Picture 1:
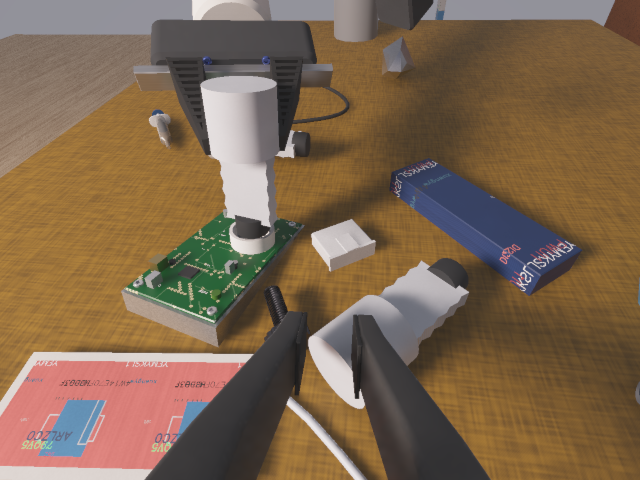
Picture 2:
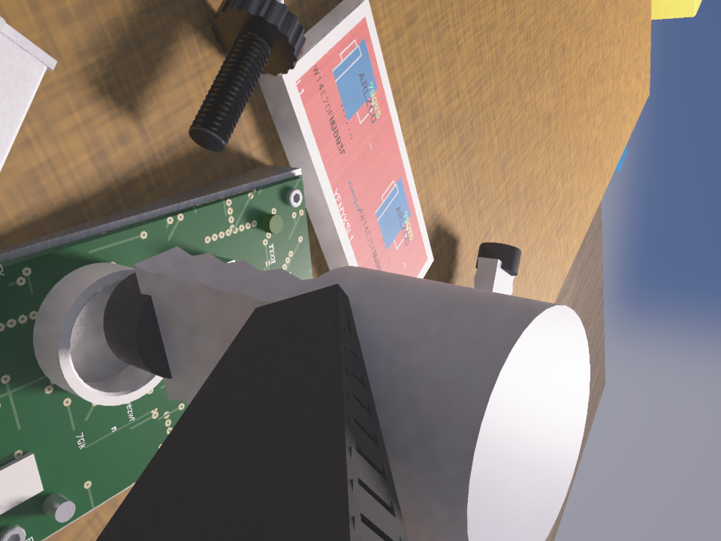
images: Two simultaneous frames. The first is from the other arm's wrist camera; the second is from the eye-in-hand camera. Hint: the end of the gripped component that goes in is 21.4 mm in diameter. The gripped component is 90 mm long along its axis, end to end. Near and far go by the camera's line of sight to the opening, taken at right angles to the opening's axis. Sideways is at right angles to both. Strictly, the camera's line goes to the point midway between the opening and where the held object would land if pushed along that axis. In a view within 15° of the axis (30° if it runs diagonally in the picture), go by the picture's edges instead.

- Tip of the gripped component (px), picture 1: (253, 230)
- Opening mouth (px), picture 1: (252, 228)
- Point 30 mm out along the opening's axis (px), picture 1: (247, 188)
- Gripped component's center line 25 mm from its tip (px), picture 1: (250, 196)
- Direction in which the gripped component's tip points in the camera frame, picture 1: [-0.02, 0.82, 0.58]
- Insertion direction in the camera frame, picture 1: [-0.02, 0.82, 0.58]
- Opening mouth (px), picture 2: (125, 337)
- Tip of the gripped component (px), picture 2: (146, 315)
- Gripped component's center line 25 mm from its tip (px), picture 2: (222, 340)
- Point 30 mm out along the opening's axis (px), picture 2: (216, 371)
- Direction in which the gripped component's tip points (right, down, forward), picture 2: [-0.78, -0.15, 0.60]
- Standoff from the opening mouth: 2.5 mm
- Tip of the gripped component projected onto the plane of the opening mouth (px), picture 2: (139, 313)
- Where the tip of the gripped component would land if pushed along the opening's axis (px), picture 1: (253, 233)
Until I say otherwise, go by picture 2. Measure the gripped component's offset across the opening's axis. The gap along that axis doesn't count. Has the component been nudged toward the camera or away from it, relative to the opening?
Away from it
